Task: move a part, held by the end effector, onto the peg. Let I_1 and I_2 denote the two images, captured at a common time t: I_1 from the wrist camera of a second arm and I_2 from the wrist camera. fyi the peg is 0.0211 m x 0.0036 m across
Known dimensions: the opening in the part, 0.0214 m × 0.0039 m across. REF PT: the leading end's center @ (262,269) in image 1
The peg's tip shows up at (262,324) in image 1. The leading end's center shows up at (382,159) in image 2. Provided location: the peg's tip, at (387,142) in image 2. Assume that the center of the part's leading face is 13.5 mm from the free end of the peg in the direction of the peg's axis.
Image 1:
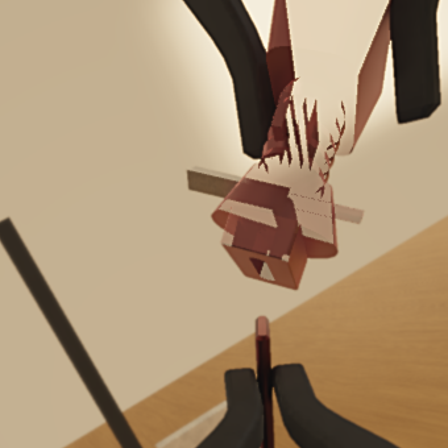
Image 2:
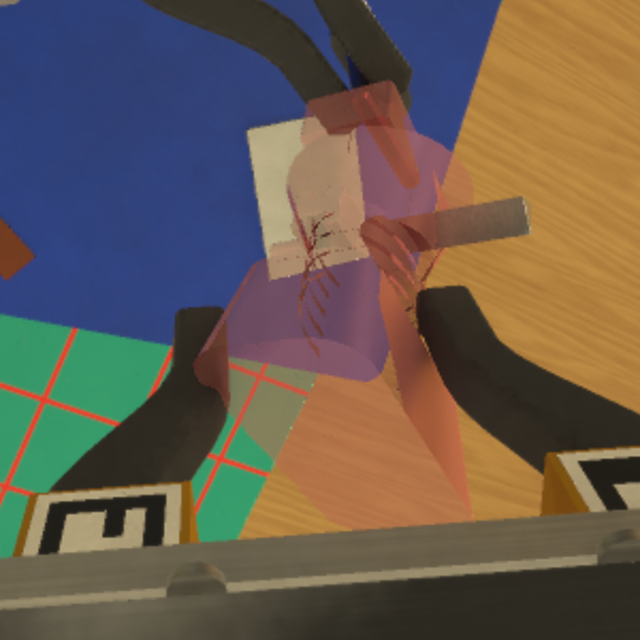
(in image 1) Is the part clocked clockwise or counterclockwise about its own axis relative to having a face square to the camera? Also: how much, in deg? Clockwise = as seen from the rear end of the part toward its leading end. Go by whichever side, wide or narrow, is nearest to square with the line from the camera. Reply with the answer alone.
clockwise, 11°
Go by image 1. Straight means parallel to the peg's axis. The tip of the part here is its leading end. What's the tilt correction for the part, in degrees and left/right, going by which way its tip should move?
21° right
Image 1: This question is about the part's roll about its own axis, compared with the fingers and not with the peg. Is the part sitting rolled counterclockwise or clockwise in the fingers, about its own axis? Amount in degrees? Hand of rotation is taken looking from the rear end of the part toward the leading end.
counterclockwise, 24°
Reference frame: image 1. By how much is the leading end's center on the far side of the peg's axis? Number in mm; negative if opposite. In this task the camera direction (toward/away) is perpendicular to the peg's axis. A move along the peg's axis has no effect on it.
-2.0
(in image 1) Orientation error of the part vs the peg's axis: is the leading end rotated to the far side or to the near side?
near side
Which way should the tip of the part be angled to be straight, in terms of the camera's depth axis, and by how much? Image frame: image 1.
Away from the camera, 20°
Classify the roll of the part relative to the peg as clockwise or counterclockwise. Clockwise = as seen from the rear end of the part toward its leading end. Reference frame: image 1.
clockwise
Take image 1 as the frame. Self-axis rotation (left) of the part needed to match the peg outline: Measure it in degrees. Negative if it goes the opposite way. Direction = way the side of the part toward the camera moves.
-11
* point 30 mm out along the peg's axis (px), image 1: (256,193)
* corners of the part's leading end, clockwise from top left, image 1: (218,242), (287,260), (298,291), (244,276)
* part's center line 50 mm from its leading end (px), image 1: (331,54)
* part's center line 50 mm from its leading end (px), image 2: (349,421)
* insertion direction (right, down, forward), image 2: [0.09, -0.47, 0.88]
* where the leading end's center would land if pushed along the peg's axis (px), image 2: (378,135)
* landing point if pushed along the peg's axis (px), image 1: (265,326)
